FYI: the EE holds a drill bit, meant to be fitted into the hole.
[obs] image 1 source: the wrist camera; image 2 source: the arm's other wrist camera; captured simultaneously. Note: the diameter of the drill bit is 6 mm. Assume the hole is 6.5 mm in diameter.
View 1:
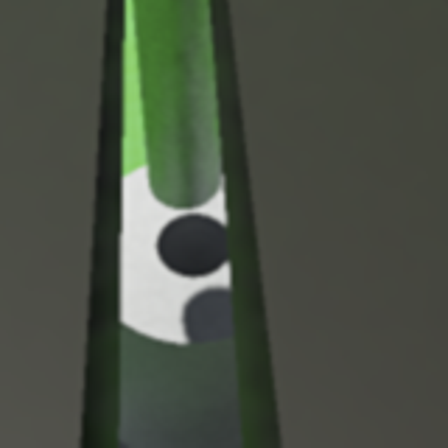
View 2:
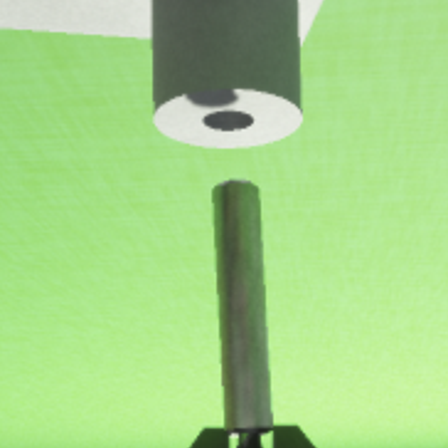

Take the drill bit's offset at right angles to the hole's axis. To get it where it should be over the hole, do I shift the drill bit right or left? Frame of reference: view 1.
right
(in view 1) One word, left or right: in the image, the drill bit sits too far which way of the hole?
left
